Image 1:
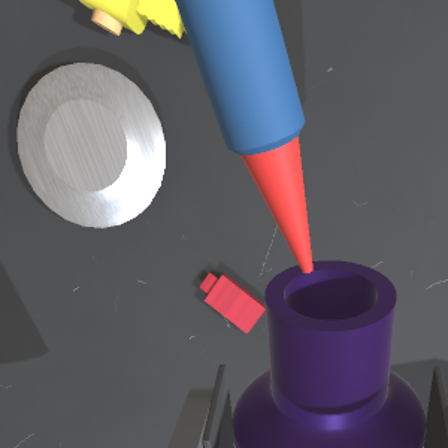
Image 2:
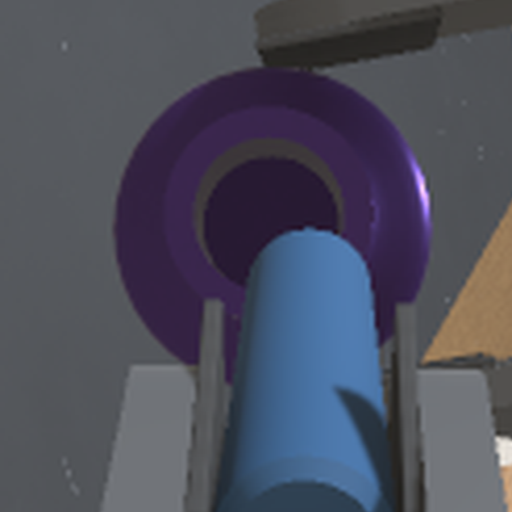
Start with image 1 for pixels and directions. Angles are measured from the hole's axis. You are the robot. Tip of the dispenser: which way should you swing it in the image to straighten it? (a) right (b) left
b
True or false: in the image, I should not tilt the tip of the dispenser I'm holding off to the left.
False
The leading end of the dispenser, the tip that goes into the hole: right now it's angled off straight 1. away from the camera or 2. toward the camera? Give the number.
2
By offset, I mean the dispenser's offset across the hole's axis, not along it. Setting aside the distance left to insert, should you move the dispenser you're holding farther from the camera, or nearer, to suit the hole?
Farther
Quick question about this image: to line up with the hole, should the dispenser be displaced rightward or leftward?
It should be displaced rightward.
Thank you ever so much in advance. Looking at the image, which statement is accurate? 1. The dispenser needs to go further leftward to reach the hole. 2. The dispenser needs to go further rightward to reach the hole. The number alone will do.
2
